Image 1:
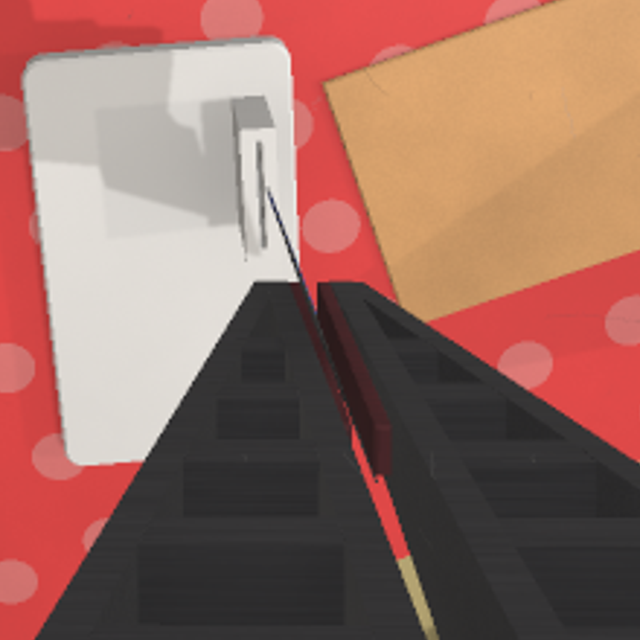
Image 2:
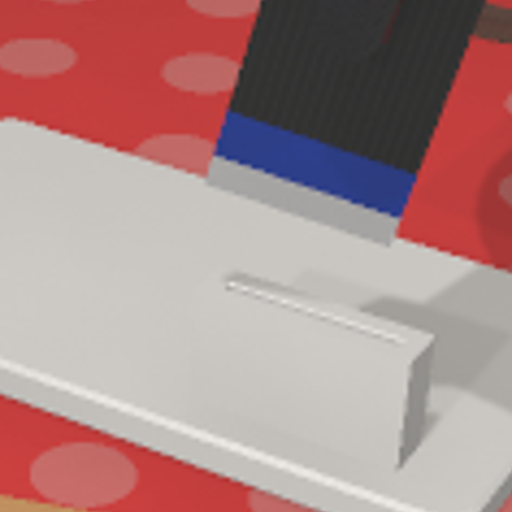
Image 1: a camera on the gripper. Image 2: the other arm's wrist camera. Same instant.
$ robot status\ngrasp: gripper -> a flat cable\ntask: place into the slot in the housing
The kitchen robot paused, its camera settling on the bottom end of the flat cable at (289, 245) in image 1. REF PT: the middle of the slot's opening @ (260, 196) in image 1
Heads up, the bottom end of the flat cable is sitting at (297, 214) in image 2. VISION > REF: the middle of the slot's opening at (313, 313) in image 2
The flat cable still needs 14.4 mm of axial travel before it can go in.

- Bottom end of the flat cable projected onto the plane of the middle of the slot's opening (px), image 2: (288, 320)
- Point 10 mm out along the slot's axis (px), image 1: (268, 224)
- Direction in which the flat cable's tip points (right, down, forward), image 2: [-0.22, 0.71, 0.67]
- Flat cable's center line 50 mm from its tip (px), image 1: (341, 389)
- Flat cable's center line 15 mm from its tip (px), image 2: (335, 104)
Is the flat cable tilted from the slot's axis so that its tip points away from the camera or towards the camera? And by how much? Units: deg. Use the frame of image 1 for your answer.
Away, 13°
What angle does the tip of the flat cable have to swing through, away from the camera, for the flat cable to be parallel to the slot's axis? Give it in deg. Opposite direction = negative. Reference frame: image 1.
-13
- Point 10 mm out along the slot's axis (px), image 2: (319, 239)
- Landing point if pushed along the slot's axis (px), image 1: (277, 203)
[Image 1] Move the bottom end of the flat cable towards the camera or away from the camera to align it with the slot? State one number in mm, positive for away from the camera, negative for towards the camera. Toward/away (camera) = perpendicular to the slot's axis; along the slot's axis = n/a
-2
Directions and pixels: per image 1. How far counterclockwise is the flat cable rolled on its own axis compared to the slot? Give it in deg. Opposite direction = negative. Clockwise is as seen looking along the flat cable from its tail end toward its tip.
+17
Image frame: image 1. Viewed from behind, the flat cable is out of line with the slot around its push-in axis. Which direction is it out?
Counterclockwise
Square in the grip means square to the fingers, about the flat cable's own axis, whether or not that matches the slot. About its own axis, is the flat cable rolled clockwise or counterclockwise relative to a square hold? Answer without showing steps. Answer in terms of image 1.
Counterclockwise
